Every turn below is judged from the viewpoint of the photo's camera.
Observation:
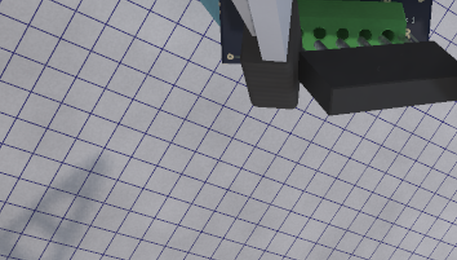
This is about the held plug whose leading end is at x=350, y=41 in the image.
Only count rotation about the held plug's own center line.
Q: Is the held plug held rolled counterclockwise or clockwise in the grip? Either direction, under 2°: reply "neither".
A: clockwise
